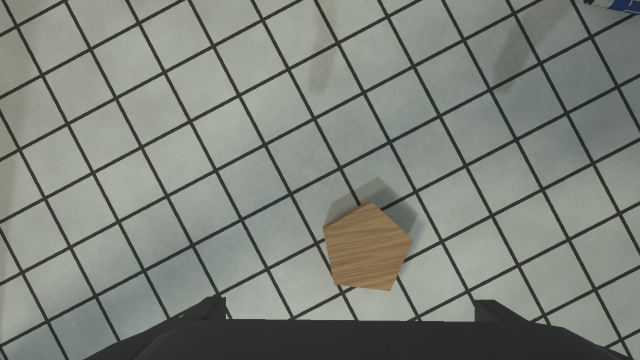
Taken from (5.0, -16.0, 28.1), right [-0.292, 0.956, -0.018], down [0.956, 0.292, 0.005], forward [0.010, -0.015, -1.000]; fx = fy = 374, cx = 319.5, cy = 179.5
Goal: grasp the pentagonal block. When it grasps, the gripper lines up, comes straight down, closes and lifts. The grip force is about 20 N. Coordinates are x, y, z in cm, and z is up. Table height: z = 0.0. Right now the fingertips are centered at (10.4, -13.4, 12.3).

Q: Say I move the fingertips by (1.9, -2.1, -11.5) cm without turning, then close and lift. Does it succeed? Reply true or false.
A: false

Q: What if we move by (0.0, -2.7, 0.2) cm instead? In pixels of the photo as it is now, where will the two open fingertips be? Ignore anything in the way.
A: (163, 297) and (412, 300)
